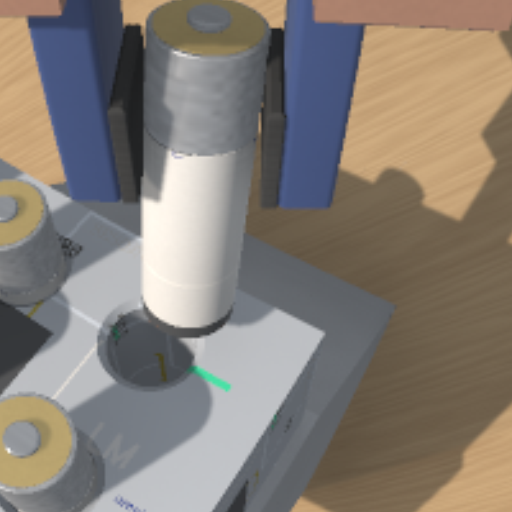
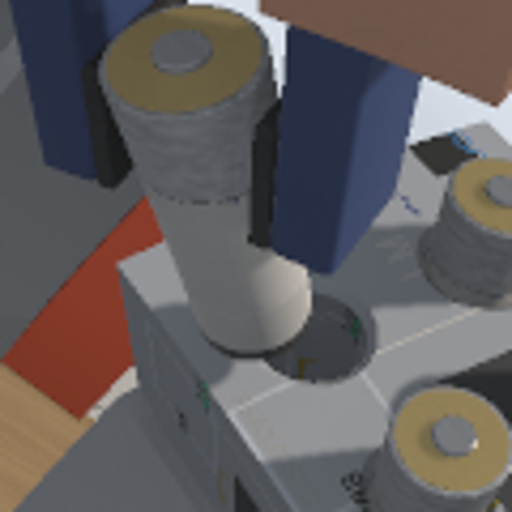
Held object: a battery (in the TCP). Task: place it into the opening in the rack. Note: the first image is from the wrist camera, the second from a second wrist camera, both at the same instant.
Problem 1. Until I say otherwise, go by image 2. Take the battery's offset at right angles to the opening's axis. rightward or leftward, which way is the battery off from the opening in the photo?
leftward

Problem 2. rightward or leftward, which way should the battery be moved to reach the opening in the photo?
rightward

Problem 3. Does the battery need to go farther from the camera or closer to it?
Farther from the camera, by 2 mm.

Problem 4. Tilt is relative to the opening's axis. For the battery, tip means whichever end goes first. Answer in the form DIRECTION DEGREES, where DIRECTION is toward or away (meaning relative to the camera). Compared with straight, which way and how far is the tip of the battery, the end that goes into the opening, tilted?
away 6.2

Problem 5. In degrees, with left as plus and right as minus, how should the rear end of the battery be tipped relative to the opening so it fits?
-7.3°
